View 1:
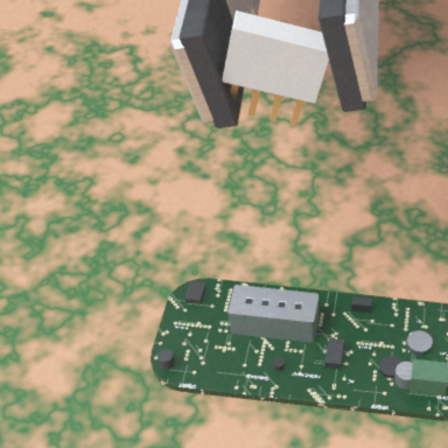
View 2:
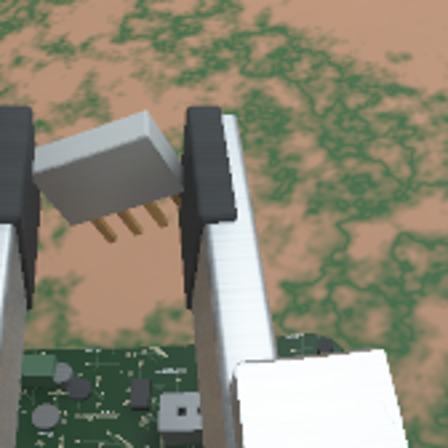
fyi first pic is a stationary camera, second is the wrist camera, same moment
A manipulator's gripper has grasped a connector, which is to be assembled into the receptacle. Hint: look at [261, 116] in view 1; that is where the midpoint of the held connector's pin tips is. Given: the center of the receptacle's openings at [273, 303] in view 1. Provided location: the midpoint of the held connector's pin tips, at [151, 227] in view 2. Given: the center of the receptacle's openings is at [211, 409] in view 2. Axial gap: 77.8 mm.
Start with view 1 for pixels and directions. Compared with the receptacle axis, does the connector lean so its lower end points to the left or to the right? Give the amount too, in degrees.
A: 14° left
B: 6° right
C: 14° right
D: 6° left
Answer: A
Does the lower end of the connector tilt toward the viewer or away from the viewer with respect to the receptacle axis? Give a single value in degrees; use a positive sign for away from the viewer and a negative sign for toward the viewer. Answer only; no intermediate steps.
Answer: 3
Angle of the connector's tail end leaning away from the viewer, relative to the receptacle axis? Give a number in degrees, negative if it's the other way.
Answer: -3
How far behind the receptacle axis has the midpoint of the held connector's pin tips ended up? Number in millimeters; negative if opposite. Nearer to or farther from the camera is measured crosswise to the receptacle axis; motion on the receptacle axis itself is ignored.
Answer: -3.6
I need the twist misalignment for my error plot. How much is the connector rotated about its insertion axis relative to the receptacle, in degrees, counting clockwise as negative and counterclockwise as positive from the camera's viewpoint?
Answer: 5°
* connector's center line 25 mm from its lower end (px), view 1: [283, 31]
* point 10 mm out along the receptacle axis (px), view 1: [272, 282]
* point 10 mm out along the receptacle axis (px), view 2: [206, 394]
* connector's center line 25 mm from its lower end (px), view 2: [86, 143]
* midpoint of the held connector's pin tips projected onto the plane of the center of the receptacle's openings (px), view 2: [206, 398]
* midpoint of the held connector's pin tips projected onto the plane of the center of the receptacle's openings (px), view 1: [275, 312]
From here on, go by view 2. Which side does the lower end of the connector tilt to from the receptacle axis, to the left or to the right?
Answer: right
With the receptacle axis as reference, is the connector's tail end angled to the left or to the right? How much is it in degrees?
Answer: left, 13°
